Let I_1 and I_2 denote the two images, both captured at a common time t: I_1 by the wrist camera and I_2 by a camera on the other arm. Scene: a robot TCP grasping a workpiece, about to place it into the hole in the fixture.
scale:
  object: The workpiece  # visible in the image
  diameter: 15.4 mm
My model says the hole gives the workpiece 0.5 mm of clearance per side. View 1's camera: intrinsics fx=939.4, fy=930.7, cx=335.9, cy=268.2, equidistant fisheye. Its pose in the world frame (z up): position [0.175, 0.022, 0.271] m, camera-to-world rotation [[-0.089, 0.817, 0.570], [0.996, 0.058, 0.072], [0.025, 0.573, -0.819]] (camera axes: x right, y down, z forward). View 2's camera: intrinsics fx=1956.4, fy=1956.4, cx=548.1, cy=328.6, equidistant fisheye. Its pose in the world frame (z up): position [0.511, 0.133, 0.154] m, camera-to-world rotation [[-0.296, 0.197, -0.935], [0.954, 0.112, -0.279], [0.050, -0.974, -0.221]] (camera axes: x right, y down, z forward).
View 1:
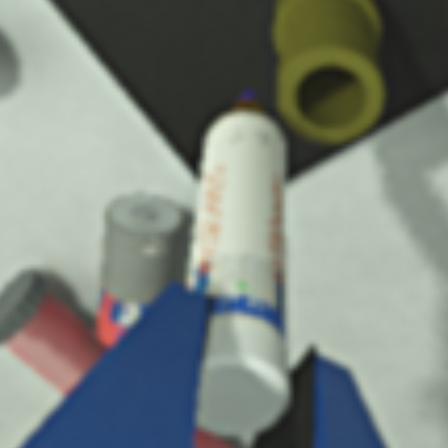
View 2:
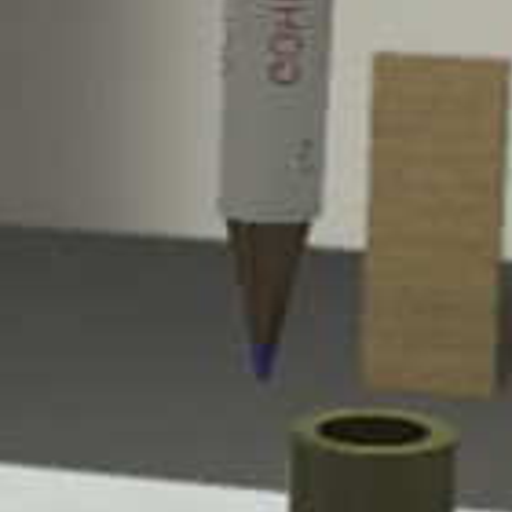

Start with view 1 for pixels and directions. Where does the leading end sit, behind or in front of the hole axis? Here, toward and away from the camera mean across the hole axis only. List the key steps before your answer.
View 1: leading end at [248, 94], hole at [330, 97]
View 2: leading end at [262, 379], hole at [373, 430]
Let g be the gap along the axis, d the offset away from view 1's camera, and s the offset to the right in view 1
s ≈ -18.3 mm
In view 1 it looks -1.6 mm out along the axis: 0.41 g + 0.91 d + 0.09 s = -1.6
In view 2 it looks 6.9 mm out along the axis: 0.96 g - 0.26 d - 0.1 s = 6.9
Solving: g = 4.7 mm, d = -2.1 mm
Answer: in front

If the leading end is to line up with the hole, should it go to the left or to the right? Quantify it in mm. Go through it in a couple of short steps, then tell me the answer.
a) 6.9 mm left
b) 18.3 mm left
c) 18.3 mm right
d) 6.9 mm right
Leading end at [248, 94], hole at [330, 97]
Gap along the axis ≈ 4.8 mm
Pushed straight in, it lands at [250, 85]
Its miss has a component of 81.2 px to the left
Scale that way ≈ 4.44 px/mm
Offset = 81.2 / 4.44 = 18.3 mm
Answer: c

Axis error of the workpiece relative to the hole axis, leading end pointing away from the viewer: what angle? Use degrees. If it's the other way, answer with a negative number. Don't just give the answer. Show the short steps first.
If it were straight, the workpiece would be seen about 25° from end-on
It's seen about 25° from end-on
Its back end leans 25 - 25 = 0°
Answer: 0
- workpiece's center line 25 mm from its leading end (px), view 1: [245, 147]
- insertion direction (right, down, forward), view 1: [-0.03, -0.57, 0.82]
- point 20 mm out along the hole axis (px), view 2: [377, 292]
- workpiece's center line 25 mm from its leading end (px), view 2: [269, 211]
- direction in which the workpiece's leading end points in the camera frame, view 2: [-0.07, 0.97, 0.24]
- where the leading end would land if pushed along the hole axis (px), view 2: [261, 411]

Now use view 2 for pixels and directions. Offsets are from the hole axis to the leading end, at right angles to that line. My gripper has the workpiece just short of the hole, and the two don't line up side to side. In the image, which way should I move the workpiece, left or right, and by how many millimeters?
Right, 16.2 mm

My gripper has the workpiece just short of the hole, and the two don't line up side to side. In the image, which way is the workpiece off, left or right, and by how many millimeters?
Left, 16.2 mm
